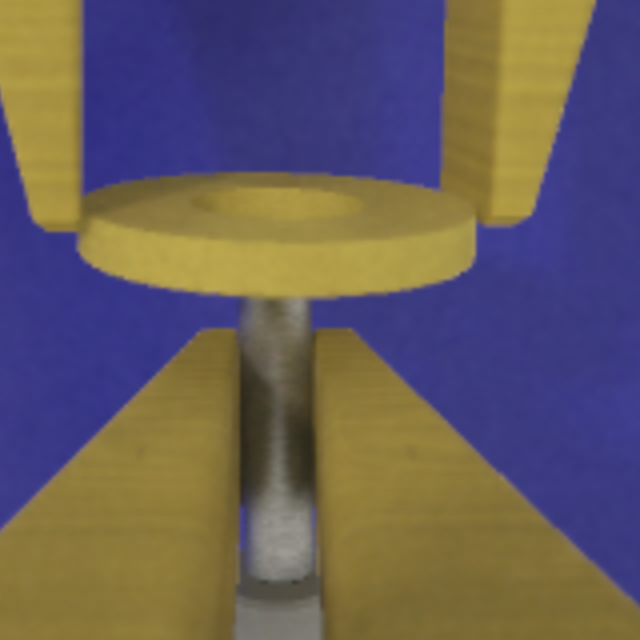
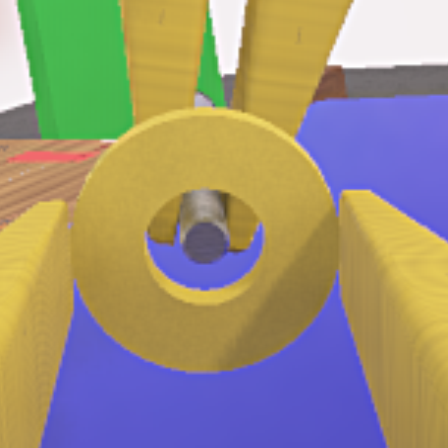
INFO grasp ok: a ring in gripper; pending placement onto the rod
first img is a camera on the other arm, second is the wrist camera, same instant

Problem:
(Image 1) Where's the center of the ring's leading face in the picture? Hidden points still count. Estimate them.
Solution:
[276, 250]
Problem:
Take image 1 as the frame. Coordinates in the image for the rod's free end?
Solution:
[273, 258]
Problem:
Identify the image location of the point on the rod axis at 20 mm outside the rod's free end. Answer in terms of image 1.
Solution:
[269, 62]
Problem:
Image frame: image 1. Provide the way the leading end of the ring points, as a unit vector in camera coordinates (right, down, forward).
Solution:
[-0.02, 0.99, 0.11]
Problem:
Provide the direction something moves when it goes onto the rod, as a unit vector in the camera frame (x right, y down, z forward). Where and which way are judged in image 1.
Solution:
[0.02, 0.99, 0.15]
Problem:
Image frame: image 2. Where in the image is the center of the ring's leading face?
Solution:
[205, 234]
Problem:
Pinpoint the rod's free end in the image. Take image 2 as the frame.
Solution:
[205, 242]
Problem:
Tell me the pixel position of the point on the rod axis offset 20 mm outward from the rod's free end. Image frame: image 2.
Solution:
[214, 297]
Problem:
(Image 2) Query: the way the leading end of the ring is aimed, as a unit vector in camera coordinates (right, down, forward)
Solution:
[-0.02, -0.20, 0.98]
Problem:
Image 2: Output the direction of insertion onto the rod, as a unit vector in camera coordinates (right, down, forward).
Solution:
[-0.06, -0.17, 0.98]
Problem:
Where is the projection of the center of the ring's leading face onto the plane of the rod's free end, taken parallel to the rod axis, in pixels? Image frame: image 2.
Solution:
[204, 231]
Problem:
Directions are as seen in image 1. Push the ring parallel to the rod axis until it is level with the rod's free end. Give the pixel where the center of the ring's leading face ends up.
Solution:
[276, 262]
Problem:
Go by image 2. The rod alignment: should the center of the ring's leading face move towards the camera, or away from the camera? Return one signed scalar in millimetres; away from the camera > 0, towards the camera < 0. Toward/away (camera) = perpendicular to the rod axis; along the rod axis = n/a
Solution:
1.6
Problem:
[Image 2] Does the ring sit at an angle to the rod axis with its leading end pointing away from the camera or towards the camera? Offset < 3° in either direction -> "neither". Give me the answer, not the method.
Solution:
neither
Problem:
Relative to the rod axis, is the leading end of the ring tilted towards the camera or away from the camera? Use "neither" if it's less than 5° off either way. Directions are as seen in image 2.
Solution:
neither
